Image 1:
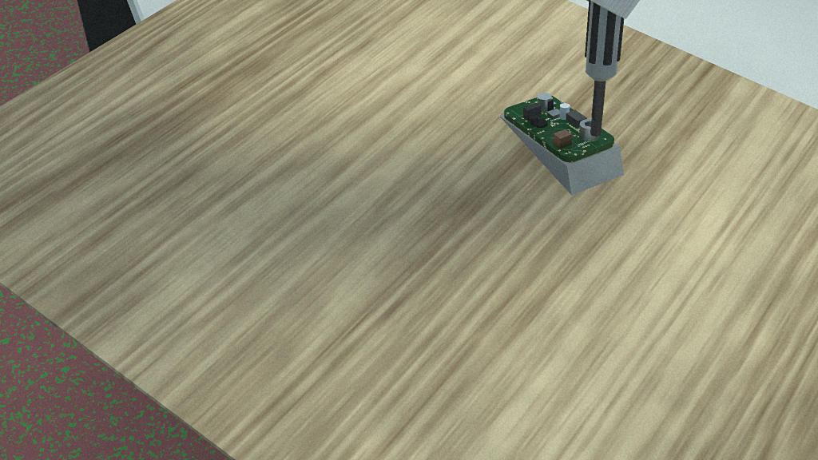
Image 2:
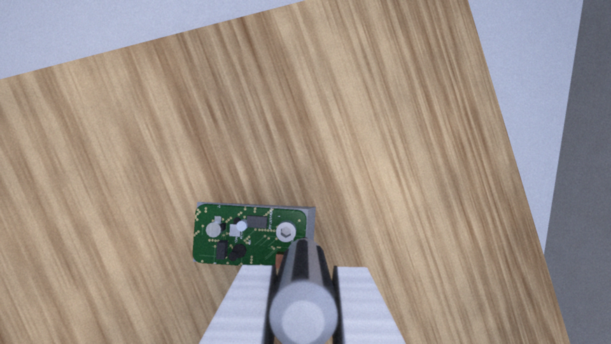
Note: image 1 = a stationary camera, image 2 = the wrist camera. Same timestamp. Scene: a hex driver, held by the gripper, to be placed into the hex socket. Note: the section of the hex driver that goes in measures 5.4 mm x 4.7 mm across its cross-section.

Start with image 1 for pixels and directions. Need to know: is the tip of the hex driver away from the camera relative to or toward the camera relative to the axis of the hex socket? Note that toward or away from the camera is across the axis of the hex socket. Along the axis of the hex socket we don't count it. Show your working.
Leading end at (595, 134), hex socket at (589, 123)
Gap along the axis ≈ 0.2 mm
Pushed straight in, it lands at (595, 134)
Its miss has a component of 10.5 px toward the camera
Scale that way ≈ 1.02 px/mm
Offset = 10.5 / 1.02 = 10.3 mm
Final answer: Toward
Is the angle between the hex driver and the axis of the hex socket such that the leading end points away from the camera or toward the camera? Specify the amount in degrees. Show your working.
If it were straight, the hex driver would be seen about 59° from end-on
It's seen about 61° from end-on
Its back end leans 61 - 59 = 2° away from the camera, so its leading end points toward the camera
Final answer: Toward, 2°
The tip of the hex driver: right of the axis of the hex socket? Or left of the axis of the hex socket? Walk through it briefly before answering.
Leading end at (595, 134), hex socket at (589, 123)
Gap along the axis ≈ 0.2 mm
Pushed straight in, it lands at (595, 134)
Its miss has a component of 6.1 px right
Scale that way ≈ 2.03 px/mm
Offset = 6.1 / 2.03 = 3.0 mm
Final answer: Right
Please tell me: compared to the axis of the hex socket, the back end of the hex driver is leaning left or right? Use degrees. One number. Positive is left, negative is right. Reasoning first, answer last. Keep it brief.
Leading end at (595, 134)
50 mm back along its center line: (603, 40)
If it were straight, that would be at (600, 41)
The difference has a component of 3.2 px right
At about 2.18 px/mm, that's 3.2 / 2.18 = 1.5 mm
Its back end leans asin(1.5 / 50) = 2° that way, so its leading end points left
Final answer: -2
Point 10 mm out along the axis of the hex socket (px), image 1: (590, 106)
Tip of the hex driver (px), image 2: (304, 241)
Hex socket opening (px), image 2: (285, 232)
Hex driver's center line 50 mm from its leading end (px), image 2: (304, 267)
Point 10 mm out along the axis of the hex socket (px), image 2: (284, 236)
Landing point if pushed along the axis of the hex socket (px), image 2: (304, 241)
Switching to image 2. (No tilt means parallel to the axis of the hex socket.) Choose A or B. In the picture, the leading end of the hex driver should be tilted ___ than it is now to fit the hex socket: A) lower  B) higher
B
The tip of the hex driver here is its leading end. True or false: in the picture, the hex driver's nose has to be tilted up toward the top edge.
True
